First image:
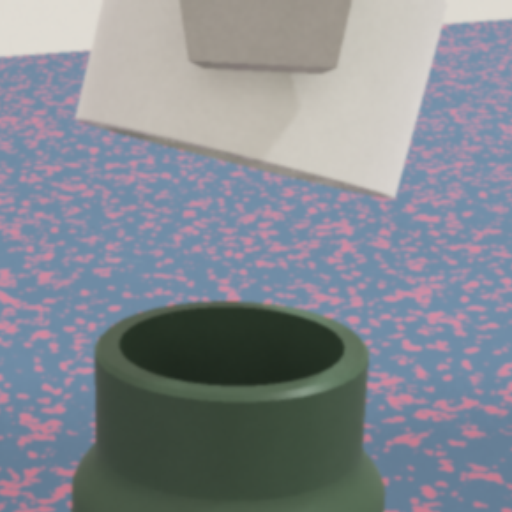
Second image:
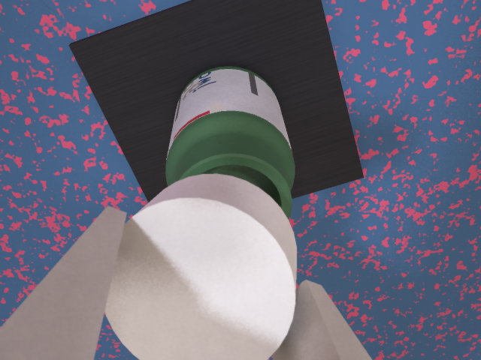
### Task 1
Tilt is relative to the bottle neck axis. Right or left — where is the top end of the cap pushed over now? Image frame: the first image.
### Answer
It is pushed over to the right.
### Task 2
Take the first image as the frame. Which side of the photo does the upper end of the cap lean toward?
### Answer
The right.
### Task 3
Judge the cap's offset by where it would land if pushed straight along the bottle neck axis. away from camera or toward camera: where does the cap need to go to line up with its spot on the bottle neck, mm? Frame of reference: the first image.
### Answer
toward camera, 5.5 mm
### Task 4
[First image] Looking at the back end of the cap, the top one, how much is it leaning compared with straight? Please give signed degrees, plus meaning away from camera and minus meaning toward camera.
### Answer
+15°
